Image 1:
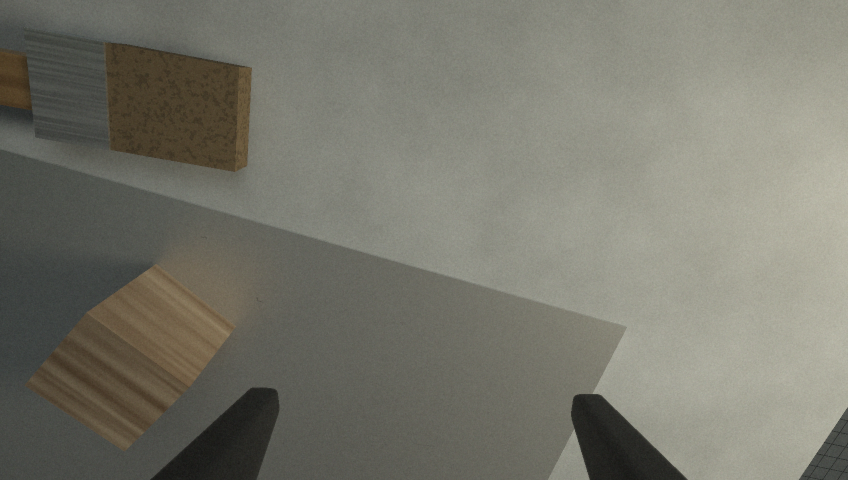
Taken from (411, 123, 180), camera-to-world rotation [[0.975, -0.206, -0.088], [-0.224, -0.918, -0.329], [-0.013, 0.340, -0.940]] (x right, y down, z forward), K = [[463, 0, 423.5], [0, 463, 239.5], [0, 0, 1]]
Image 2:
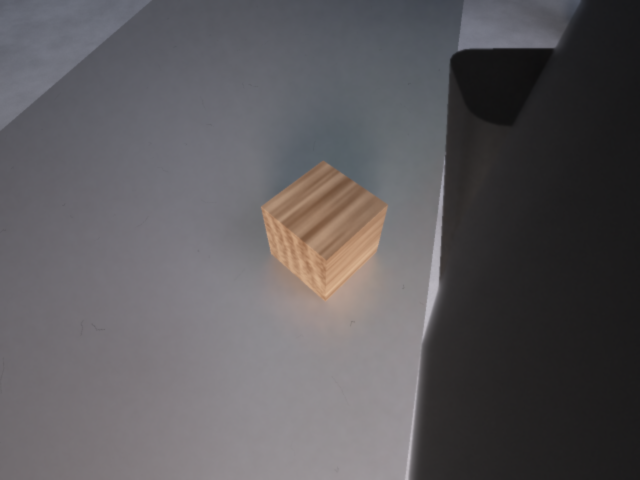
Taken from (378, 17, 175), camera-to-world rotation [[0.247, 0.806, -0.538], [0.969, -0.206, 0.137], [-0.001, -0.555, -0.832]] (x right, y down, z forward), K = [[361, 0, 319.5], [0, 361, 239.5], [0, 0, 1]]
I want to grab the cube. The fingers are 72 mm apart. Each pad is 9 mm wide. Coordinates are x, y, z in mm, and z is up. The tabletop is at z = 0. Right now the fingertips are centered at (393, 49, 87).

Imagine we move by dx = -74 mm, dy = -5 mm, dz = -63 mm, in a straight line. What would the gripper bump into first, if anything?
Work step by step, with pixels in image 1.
Path of the gripper's tip: (425, 403) to (244, 338)
Height above the table: 87 mm to 24 mm
After 73 mm, a finger hits the cube at (115, 415).
Answer: The cube

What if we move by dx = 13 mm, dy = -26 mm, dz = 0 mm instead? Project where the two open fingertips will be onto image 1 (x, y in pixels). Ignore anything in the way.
(357, 470) and (632, 476)

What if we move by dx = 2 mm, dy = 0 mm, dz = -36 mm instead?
(320, 324) and (547, 328)
